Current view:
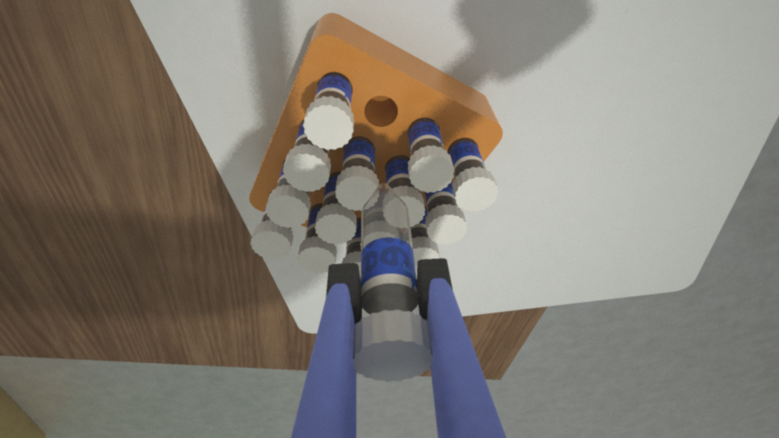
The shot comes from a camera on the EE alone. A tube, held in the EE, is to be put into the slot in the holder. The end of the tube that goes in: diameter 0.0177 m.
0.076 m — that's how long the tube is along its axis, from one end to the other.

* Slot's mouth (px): (381, 111)
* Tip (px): (383, 187)
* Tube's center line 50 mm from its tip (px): (389, 285)
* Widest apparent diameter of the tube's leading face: 11 px
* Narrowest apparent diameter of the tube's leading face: 9 px
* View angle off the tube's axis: 38°
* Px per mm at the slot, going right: 1.8
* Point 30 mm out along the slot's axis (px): (382, 139)
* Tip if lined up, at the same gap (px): (383, 193)
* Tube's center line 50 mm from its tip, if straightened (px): (386, 282)
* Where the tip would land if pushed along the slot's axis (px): (380, 106)

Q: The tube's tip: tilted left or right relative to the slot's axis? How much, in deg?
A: Left, 1°

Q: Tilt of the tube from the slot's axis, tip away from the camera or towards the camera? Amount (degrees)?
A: Towards, 2°

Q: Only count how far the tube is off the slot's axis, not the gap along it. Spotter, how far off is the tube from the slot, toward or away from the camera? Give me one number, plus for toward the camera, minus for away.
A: +3 mm

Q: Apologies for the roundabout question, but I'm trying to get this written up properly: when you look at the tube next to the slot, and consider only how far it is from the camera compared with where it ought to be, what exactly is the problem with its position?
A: It's too close to the camera
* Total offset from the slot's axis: 3 mm
